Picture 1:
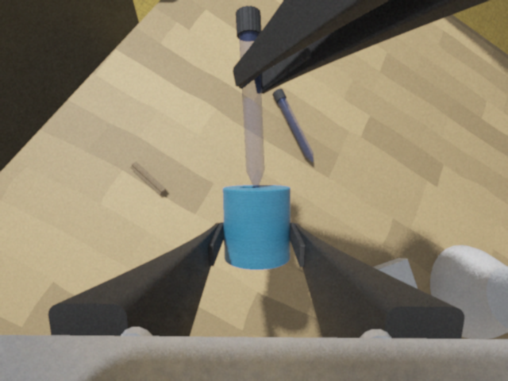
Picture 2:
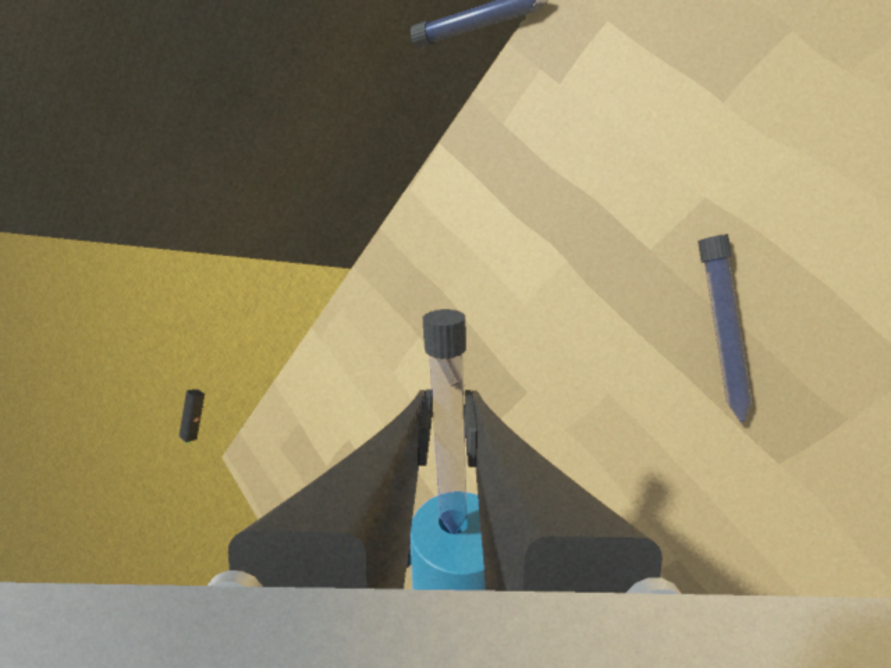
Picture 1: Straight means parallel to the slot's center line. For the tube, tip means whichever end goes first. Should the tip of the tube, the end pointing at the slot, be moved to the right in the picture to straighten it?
No
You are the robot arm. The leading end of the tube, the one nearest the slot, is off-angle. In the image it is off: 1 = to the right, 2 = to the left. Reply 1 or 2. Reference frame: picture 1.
1
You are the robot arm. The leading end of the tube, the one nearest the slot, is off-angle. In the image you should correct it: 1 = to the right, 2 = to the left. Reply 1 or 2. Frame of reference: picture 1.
2
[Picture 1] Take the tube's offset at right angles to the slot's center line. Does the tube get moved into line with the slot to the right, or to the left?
left
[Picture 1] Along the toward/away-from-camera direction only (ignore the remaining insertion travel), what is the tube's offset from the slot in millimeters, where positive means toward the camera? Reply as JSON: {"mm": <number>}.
{"mm": 3}
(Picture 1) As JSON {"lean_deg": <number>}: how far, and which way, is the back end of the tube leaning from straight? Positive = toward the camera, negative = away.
{"lean_deg": 2}
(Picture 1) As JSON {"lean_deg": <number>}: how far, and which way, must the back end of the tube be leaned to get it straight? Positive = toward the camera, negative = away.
{"lean_deg": -2}
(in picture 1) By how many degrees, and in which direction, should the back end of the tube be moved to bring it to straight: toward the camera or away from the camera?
2°, away from the camera
